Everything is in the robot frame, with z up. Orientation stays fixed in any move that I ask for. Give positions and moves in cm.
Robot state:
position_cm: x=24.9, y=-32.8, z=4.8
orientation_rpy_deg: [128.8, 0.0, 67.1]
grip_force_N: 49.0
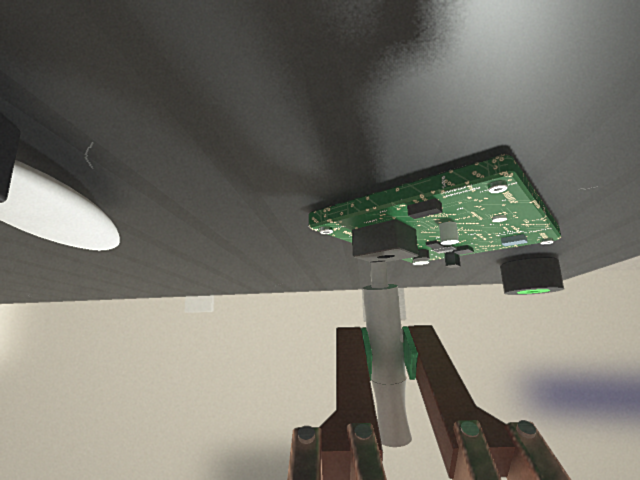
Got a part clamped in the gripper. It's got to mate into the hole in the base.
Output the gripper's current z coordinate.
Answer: 4.8

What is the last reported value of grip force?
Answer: 49.0 N

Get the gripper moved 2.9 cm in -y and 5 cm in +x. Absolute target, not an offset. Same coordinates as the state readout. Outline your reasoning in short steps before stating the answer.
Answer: Now at x=24.9, y=-32.8, z=4.8
Move by x=5.0, y=-2.9, z=0.0
x: 24.9 + 5.0 = 29.9
y: -32.8 - 2.9 = -35.7
z: 4.8 + 0.0 = 4.8
Answer: x=29.9, y=-35.7, z=4.8
